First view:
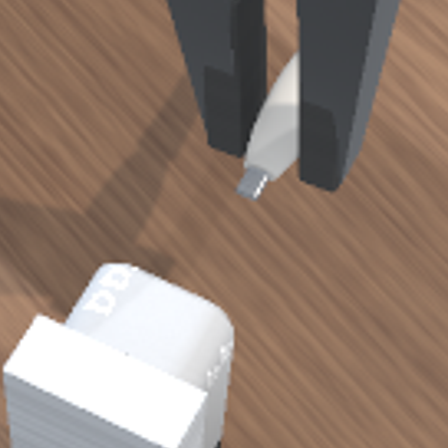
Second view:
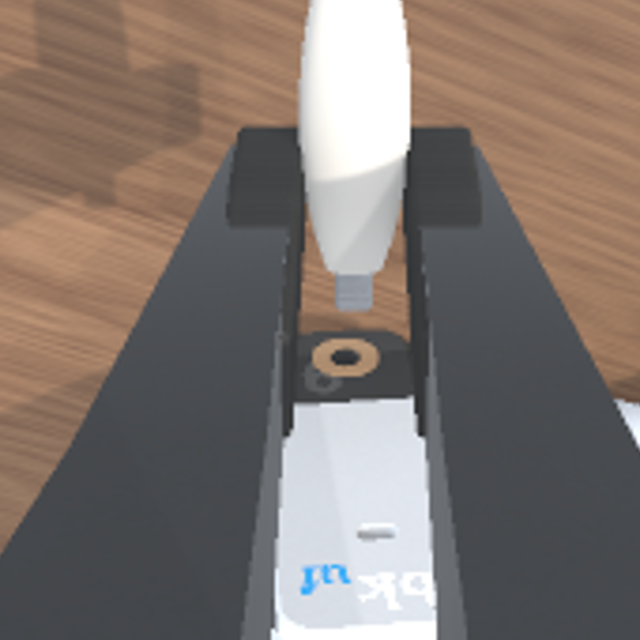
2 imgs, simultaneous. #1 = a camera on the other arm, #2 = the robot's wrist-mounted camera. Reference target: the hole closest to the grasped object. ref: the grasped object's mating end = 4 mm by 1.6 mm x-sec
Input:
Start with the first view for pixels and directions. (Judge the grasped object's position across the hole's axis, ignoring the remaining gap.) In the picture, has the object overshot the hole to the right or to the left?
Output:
It has overshot to the left.
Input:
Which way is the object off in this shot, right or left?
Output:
It's off to the left.
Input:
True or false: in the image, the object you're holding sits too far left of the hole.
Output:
True
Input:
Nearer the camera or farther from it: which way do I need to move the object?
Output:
Nearer the camera.
